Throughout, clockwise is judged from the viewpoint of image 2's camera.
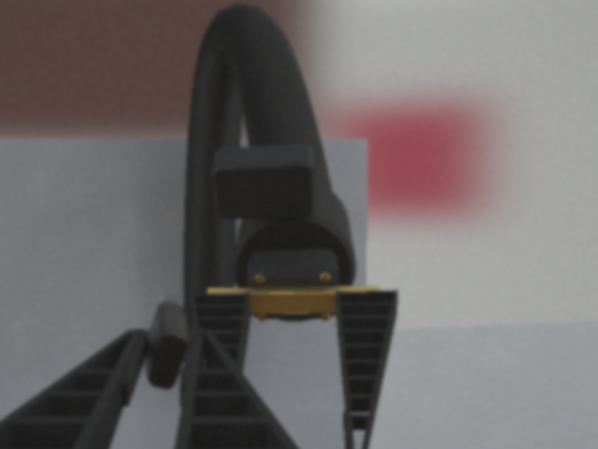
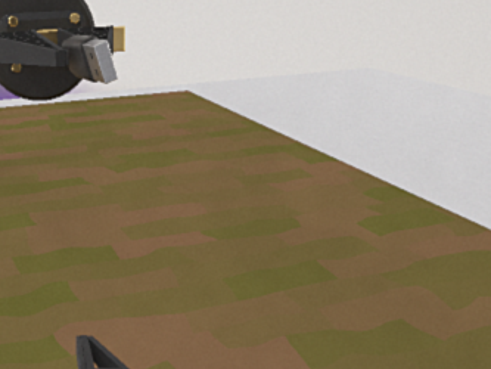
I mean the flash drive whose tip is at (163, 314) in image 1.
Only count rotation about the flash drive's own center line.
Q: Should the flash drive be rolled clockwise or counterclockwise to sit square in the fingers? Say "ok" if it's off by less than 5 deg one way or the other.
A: clockwise
